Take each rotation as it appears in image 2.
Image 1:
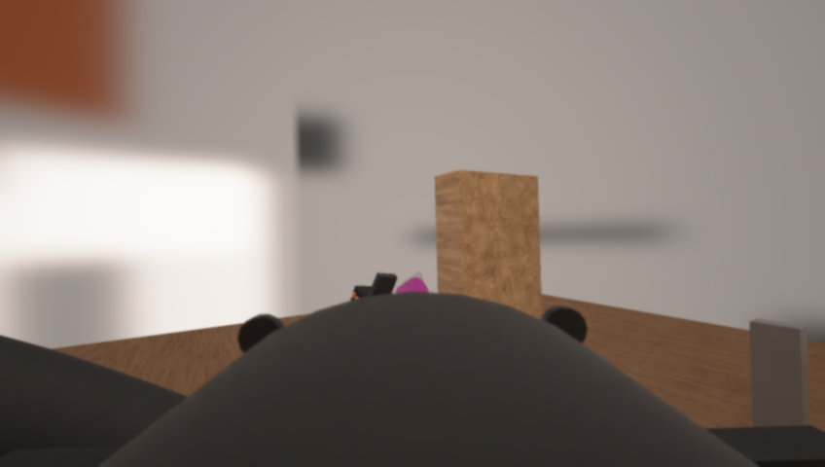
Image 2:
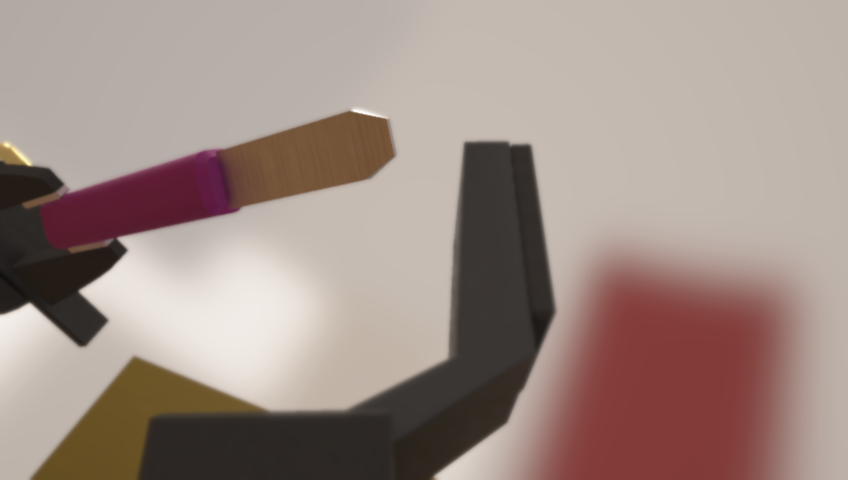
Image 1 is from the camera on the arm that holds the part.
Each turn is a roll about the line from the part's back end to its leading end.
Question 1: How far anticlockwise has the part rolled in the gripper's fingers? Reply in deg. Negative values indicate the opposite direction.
-32

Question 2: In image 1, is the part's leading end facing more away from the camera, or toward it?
Away

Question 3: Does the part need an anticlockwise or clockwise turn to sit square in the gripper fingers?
Anticlockwise
